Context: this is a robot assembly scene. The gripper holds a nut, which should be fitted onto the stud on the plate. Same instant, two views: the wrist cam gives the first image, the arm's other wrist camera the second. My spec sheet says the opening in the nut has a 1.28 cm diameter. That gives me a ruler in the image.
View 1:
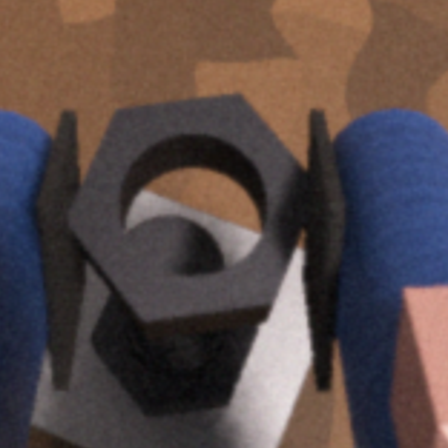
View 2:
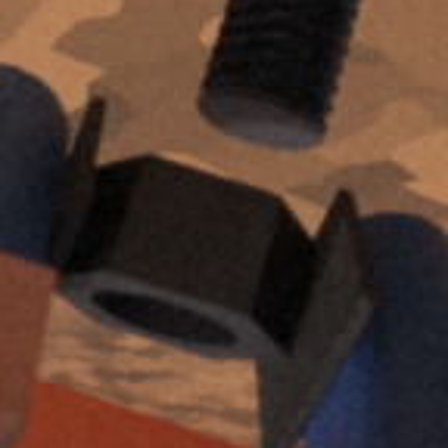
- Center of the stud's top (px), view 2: x=258, y=124
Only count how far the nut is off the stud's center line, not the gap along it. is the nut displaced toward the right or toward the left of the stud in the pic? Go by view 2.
toward the left
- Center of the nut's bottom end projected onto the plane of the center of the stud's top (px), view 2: x=227, y=117
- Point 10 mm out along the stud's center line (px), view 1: x=164, y=240
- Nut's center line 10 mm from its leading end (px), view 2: x=165, y=317
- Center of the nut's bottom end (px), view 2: x=199, y=208
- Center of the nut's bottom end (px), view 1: x=193, y=232
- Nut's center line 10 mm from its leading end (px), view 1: x=193, y=204
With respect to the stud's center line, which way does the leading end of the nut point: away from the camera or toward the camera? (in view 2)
Away
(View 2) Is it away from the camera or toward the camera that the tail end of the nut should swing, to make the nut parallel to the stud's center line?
Away
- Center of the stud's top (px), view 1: x=168, y=267
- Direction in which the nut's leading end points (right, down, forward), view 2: [0.28, -0.91, 0.30]
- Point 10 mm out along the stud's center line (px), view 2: x=226, y=230
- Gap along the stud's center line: 9 mm
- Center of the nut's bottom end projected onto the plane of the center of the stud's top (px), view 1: x=194, y=257
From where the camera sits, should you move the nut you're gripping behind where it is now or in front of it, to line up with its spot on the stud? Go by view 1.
In front
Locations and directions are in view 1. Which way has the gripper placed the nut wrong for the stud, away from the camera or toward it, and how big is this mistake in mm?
Away from the camera, 1 mm.
